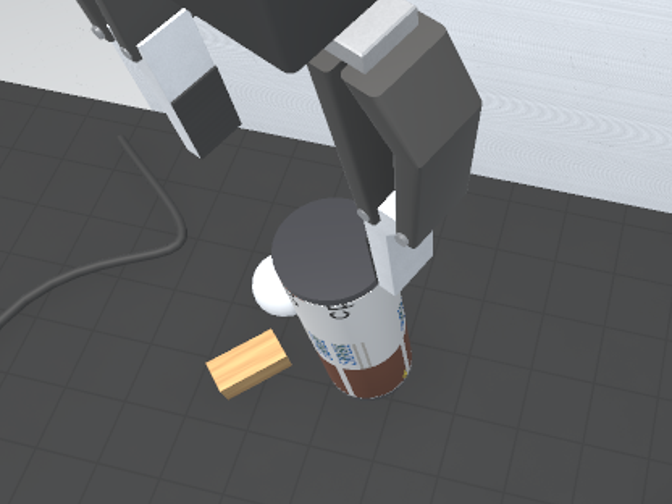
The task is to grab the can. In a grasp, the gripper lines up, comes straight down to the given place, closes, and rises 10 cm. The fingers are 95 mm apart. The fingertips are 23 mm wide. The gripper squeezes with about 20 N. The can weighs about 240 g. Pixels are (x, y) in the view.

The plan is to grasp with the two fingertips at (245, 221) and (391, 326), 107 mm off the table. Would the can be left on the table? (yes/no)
no
